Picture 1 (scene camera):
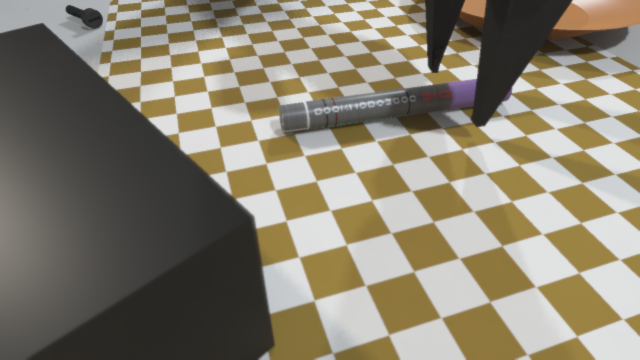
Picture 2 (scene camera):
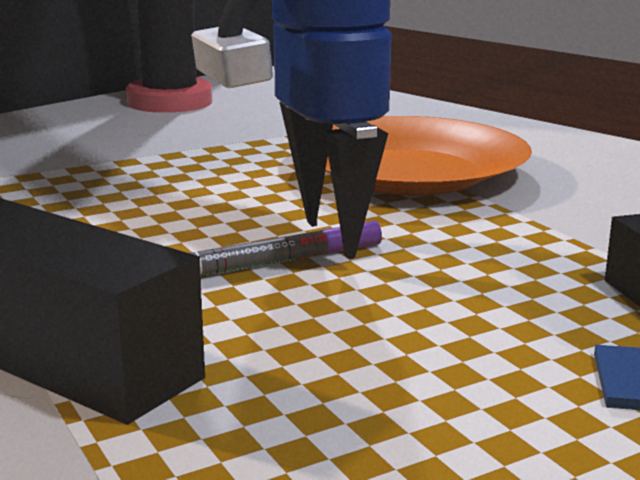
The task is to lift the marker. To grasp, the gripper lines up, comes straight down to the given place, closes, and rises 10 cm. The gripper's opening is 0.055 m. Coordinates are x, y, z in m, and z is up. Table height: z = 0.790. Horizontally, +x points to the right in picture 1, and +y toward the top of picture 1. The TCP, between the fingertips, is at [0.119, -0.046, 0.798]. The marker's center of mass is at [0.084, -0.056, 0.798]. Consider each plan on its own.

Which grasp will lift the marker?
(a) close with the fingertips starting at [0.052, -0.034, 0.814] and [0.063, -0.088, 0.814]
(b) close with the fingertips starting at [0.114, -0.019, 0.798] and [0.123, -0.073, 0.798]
(b)

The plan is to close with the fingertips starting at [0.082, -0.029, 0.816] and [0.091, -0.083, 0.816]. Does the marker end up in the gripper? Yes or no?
No

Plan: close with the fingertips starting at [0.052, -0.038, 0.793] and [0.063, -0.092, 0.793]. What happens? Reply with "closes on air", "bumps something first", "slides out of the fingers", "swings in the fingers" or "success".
success

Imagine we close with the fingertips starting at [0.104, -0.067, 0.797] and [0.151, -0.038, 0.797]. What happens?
A finger hits the marker on the way in.

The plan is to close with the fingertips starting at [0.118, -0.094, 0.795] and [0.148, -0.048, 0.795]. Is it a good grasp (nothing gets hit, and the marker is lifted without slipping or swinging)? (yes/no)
no

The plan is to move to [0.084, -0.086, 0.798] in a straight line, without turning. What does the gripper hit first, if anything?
The marker

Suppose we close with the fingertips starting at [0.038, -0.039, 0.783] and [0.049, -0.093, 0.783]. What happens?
A finger hits the table on the way in.
